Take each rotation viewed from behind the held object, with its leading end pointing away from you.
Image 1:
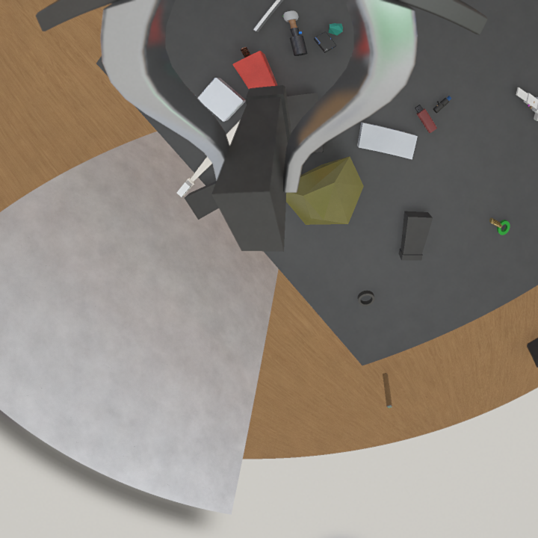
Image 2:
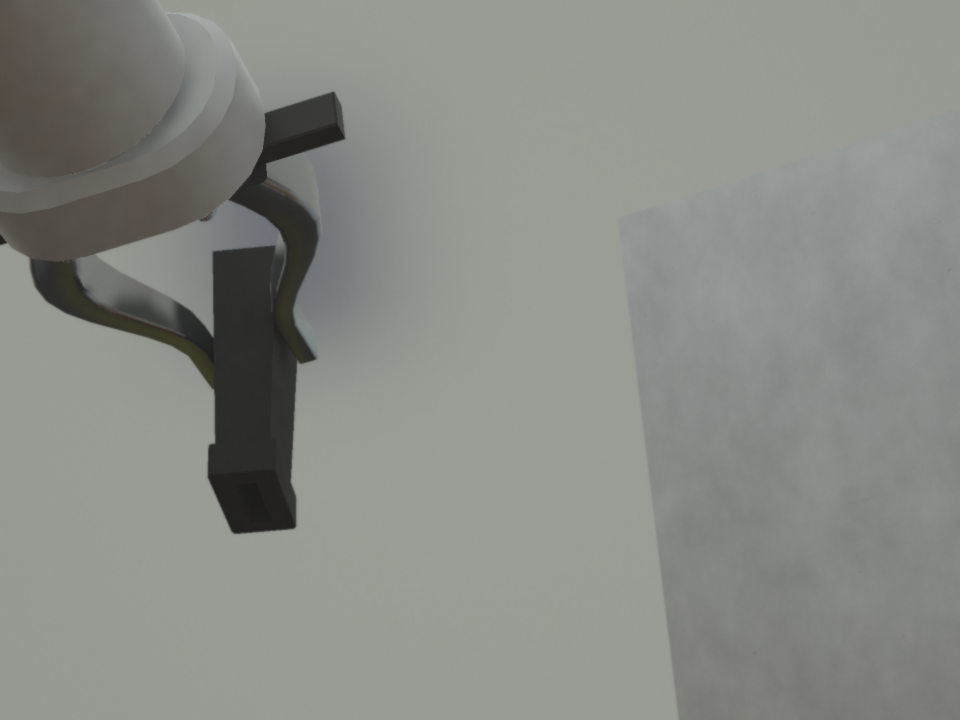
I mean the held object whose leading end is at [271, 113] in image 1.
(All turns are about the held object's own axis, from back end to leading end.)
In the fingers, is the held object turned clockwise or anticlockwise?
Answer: anticlockwise
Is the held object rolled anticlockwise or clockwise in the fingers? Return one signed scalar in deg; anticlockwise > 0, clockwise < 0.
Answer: +11
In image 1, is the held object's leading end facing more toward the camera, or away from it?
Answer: away
